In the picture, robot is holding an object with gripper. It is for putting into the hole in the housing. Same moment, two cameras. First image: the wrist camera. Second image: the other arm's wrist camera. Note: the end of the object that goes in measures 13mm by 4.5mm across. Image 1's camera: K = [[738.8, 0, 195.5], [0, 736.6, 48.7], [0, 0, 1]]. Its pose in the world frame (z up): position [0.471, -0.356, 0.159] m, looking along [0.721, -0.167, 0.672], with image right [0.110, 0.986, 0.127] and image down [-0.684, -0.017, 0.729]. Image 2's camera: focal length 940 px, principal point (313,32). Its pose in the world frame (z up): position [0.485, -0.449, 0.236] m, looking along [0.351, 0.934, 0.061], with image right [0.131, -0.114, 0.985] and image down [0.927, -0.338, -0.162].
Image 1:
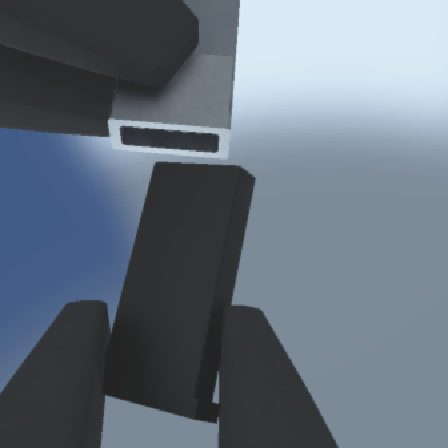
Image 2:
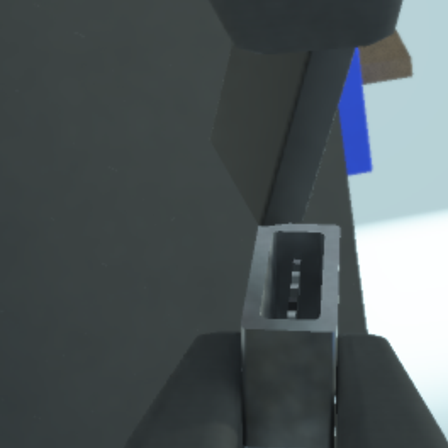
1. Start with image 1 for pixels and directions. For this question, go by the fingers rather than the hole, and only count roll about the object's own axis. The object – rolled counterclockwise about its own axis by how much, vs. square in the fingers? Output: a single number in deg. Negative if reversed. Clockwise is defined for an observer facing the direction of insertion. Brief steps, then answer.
Across its tip, its midline runs from (162,166) to (249,170)
Square in the fingers, that would run from (154,157) to (254,179)
So it's rolled about 31° counterclockwise
So: 31
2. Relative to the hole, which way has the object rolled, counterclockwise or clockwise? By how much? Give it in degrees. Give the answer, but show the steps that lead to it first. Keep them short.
Across its tip, its midline runs from (162,166) to (249,170)
Matched to the hole, that would run from (154,158) to (254,179)
So it's rolled about 29° counterclockwise
So: Counterclockwise, 29°
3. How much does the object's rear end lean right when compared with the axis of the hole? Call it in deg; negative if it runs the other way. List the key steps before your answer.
Tip at (204,168)
20 mm back along its center line: (167,332)
If it were straight, that would be at (189,327)
The difference has a component of 20.4 px left
At about 8.84 px/mm, that's 20.4 / 8.84 = 2.3 mm
Its rear end leans asin(2.3 / 20) = 7° that way, so its tip points right
So: -7
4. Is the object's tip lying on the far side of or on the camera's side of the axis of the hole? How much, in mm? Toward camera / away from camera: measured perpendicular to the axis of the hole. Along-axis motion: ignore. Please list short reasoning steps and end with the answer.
Image 1: tip at (204,168), hole at (169,139)
Image 2: tip at (254,180), hole at (294,272)
Let g be the gap along the axis, d the offset away from image 1's camera, and s the offset to the right in image 1
s ≈ 5.0 mm
In image 1 it looks 3.1 mm out along the axis: 0.86 g + 0.51 d - 0.01 s = 3.1
In image 2 it looks -3.8 mm across the axis (right is positive): 0.99 d + 0.11 s = -3.8
Solving: g = 6.3 mm, d = -4.4 mm
So: Camera's side, 4.4 mm
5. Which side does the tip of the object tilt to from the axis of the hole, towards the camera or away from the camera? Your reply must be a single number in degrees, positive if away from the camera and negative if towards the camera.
-14
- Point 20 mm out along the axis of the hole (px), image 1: (150,281)
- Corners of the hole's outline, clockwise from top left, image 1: (119,125), (219,133), (218,153), (121,144)
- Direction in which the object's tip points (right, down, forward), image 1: [0.22, -0.89, 0.41]
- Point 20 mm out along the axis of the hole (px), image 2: (295,65)
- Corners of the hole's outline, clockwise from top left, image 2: (272,230), (324,232), (319,320), (259,318)
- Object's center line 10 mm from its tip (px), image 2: (277,91)
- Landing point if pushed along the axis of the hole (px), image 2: (254,238)
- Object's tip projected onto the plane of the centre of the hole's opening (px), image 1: (208,126)
